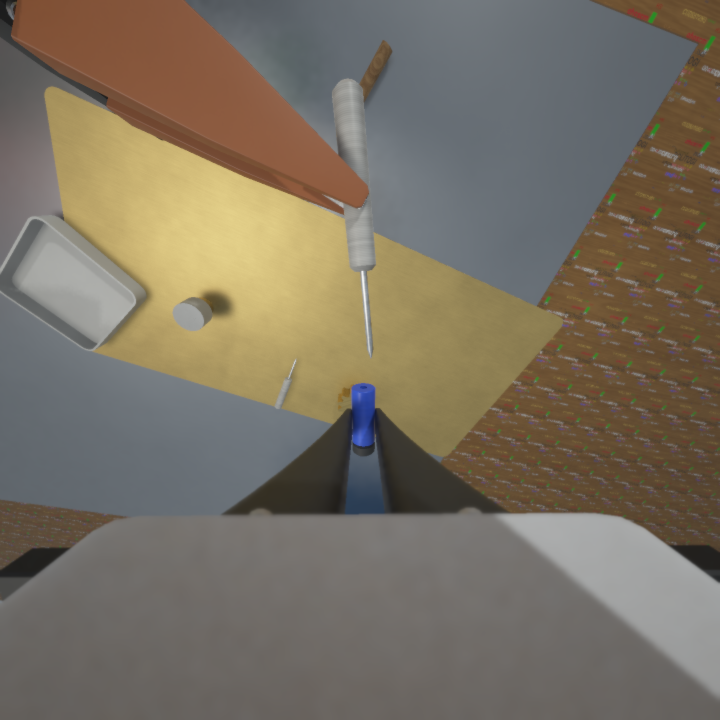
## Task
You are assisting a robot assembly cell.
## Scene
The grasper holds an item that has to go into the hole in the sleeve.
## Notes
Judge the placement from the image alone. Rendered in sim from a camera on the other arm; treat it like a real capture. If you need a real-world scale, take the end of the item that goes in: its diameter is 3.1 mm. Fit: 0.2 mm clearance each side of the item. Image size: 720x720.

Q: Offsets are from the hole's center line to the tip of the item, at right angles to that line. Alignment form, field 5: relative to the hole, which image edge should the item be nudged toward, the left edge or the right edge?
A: Left edge
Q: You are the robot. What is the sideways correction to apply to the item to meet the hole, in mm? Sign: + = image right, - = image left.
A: -3.7 mm
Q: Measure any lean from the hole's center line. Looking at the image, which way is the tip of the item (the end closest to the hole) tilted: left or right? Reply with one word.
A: right
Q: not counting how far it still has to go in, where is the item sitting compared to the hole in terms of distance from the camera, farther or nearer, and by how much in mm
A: farther, 4.4 mm
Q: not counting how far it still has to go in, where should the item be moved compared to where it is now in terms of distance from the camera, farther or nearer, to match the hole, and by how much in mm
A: nearer, 4.4 mm
